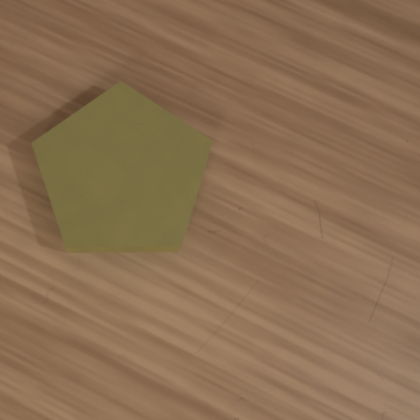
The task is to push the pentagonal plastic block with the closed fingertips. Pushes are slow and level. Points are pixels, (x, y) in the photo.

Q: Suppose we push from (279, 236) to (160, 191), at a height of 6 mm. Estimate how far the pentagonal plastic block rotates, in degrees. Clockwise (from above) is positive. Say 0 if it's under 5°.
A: 0
